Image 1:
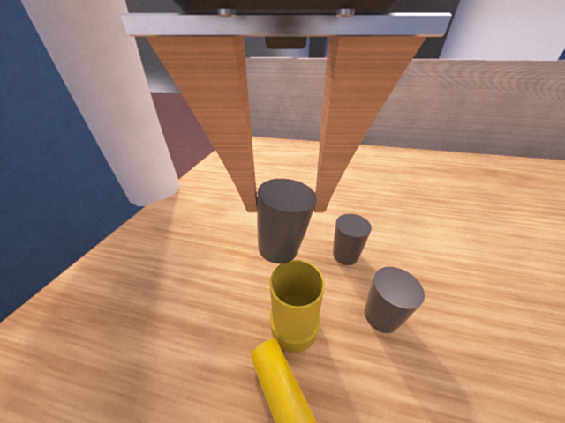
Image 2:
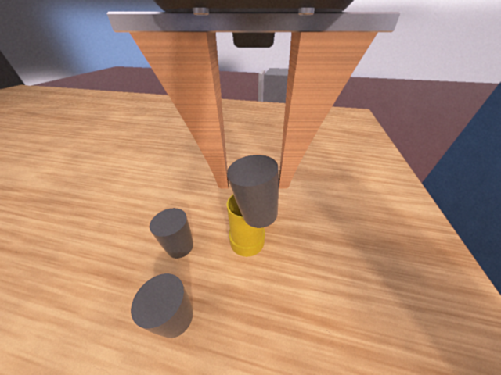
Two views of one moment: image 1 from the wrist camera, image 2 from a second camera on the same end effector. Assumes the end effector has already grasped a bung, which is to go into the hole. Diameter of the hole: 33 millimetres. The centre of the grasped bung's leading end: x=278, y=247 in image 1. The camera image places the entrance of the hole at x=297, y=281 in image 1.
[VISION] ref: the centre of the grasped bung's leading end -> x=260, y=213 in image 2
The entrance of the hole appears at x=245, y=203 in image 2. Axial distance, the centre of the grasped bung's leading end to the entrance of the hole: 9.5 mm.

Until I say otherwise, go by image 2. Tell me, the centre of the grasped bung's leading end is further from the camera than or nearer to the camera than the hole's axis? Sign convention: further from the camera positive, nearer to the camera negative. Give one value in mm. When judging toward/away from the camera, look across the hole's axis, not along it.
-20.8
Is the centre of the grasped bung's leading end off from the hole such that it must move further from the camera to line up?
Yes
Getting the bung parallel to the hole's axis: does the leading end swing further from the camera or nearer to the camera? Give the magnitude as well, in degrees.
0°
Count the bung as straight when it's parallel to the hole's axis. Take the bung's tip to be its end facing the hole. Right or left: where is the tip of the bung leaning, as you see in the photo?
right
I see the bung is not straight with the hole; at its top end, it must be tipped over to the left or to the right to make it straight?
It must be tipped to the right.
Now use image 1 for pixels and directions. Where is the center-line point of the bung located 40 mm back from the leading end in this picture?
x=286, y=201
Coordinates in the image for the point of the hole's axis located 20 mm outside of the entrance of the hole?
x=298, y=261
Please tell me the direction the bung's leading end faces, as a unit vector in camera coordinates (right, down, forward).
[-0.14, 0.79, 0.60]
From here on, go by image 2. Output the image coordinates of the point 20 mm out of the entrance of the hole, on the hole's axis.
x=245, y=187
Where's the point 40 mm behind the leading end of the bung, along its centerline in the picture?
x=253, y=175
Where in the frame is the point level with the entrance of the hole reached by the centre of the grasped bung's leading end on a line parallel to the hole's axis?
x=260, y=220
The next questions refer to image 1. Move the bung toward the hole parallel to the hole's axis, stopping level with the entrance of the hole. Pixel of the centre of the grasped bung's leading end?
x=278, y=256
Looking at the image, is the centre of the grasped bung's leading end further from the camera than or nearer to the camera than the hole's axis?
Further
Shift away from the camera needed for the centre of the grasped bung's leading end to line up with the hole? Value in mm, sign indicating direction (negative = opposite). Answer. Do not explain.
-20.6
